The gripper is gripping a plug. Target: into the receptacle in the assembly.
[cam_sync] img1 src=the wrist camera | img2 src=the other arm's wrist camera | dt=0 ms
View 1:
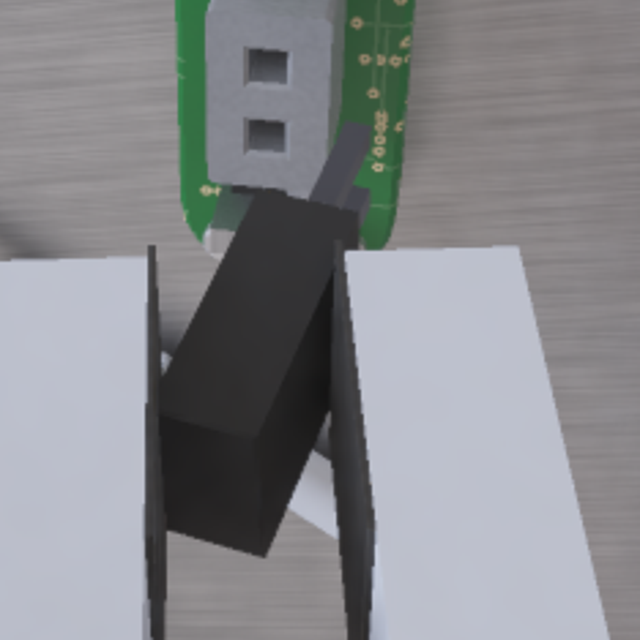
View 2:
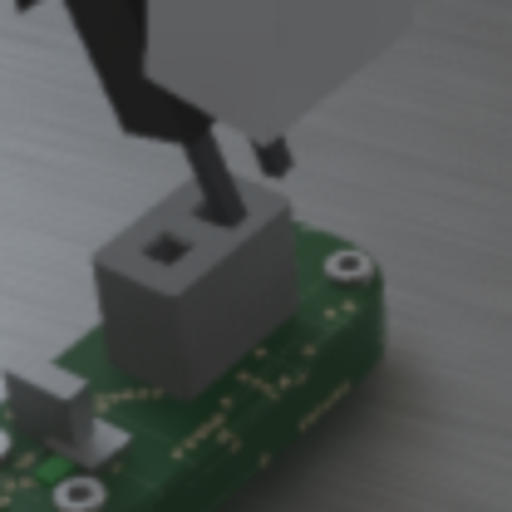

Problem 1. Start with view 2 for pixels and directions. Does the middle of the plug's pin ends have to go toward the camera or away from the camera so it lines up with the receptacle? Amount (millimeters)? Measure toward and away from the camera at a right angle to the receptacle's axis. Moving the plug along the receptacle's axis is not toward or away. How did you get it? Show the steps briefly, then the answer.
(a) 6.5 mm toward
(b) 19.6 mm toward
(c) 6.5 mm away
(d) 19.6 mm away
View 2: leading end at (256, 195), receptacle at (191, 228)
View 1: leading end at (358, 164), receptacle at (267, 104)
Let g be the gap along the axis, d the offset away from view 2's camera, and s the offset to the right in view 2
s ≈ 6.9 mm
In view 2 it looks 2.6 mm out along the axis: 0.8 g + 0.6 d - 0.01 s = 2.6
In view 1 it looks 3.3 mm out along the axis: 0.58 g - 0.48 d - 0.66 s = 3.3
Solving: g = 8.2 mm, d = -6.5 mm
=> c
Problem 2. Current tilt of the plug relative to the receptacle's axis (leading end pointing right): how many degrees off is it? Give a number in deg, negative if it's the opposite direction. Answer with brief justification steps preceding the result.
Leading end at (256, 195)
10 mm back along its center line: (222, 114)
If it were straight, that would be at (247, 111)
The difference has a component of 26.1 px left
At about 10.23 px/mm, that's 26.1 / 10.23 = 2.6 mm
Its back end leans asin(2.6 / 10) = 15° that way, so its leading end points right
=> 15
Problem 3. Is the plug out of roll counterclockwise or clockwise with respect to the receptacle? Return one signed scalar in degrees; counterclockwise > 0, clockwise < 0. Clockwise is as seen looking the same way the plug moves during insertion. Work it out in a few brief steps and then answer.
Across its leading end, its midline runs from (225, 228) to (286, 162)
Matched to the receptacle, that would run from (224, 227) to (286, 162)
So it's rolled about 1° counterclockwise
=> 1
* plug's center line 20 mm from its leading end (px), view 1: (284, 322)
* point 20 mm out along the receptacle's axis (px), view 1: (235, 233)
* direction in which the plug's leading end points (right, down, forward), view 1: [0.36, -0.74, 0.56]
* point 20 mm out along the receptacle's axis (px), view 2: (171, 64)
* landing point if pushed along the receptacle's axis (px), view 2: (262, 260)
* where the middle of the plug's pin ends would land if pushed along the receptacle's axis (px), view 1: (367, 113)
